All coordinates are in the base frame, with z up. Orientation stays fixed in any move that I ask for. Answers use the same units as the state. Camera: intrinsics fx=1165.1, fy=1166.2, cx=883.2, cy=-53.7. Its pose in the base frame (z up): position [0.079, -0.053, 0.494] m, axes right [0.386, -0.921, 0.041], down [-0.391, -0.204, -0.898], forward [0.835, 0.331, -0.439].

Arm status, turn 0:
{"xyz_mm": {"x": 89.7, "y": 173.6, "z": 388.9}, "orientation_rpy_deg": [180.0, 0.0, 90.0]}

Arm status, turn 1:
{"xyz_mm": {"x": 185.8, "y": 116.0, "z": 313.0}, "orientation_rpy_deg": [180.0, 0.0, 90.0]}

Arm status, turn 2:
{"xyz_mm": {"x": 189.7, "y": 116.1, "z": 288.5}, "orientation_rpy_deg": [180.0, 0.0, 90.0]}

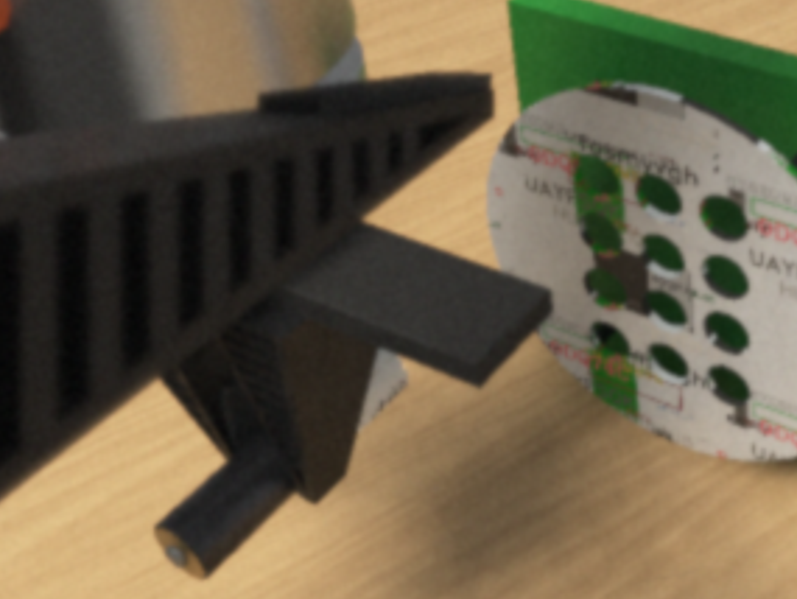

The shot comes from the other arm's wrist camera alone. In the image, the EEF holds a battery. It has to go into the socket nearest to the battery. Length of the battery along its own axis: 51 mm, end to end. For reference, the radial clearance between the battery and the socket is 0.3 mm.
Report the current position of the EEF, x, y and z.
{"x": 189.7, "y": 116.1, "z": 288.5}
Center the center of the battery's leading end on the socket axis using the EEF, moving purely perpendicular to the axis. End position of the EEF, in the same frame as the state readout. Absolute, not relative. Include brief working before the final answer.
Now at {"x": 189.7, "y": 116.1, "z": 288.5}
Move by {"x": 0.0, "y": -2.9, "z": 0.2}
x: 189.7 + 0.0 = 189.7
y: 116.1 - 2.9 = 113.2
z: 288.5 + 0.2 = 288.7
=> {"x": 189.7, "y": 113.2, "z": 288.7}
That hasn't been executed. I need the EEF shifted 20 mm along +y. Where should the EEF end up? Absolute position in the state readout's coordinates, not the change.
{"x": 189.7, "y": 136.1, "z": 288.5}
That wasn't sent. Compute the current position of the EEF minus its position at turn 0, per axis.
{"x": 100.0, "y": -57.5, "z": -100.4}
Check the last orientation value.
[180.0, 0.0, 90.0]
